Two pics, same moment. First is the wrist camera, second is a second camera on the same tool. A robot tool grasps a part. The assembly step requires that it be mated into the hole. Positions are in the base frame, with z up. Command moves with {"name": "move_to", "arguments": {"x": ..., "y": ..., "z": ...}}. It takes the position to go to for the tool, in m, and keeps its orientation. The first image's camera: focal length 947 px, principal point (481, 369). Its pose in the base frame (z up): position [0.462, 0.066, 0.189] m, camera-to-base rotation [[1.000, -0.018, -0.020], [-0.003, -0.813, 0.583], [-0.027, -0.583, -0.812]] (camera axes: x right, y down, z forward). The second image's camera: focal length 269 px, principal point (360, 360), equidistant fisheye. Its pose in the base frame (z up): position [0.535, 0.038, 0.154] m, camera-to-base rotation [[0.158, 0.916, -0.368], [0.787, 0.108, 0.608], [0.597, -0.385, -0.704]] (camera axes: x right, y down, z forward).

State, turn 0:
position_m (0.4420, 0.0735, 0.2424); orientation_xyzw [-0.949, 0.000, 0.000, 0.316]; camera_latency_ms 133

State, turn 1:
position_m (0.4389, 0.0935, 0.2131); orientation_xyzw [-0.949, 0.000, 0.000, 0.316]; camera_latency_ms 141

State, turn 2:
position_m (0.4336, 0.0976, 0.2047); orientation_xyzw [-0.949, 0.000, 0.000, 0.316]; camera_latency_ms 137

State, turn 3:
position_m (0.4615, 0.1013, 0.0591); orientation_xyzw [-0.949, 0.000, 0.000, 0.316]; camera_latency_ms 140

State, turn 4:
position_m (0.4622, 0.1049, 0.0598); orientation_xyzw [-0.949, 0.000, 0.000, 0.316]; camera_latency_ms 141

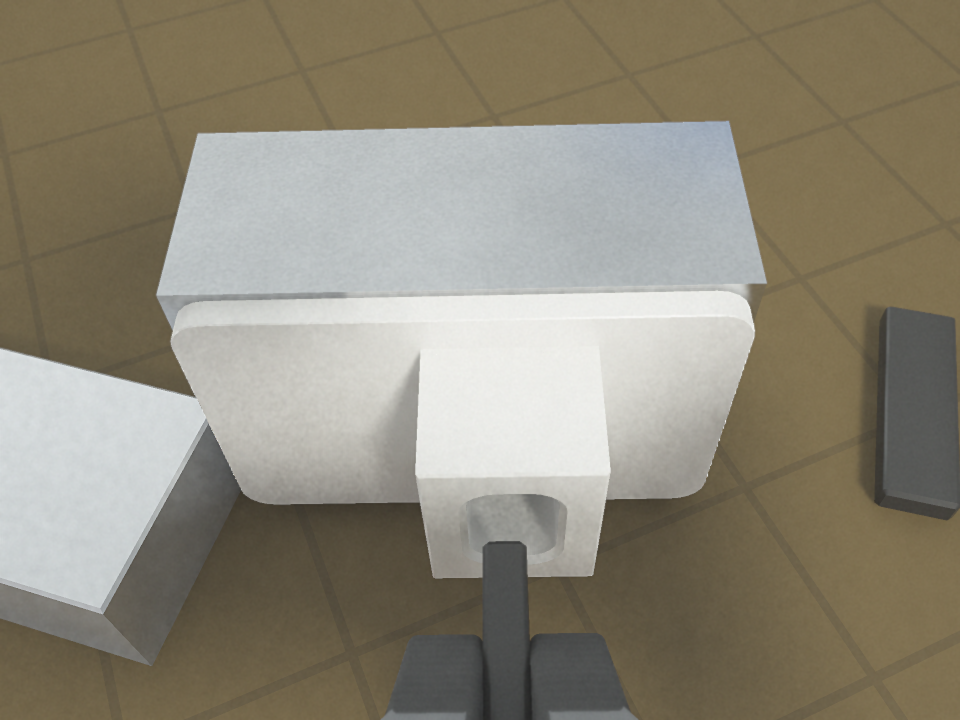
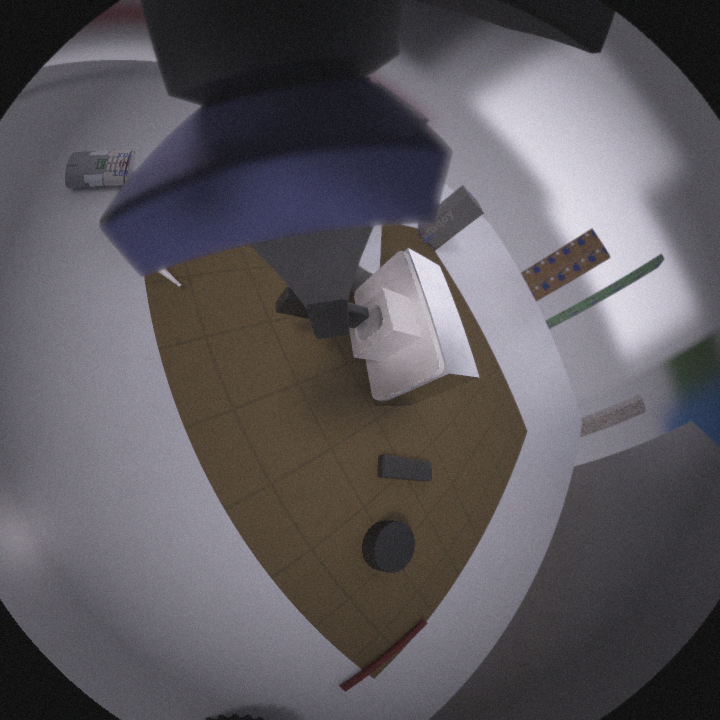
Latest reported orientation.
[-0.949, 0.000, 0.000, 0.316]

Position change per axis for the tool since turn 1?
(0.0233, 0.0114, -0.1533)

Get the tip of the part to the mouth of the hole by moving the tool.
{"name": "move_to", "arguments": {"x": 0.4635, "y": 0.1099, "z": 0.0585}}
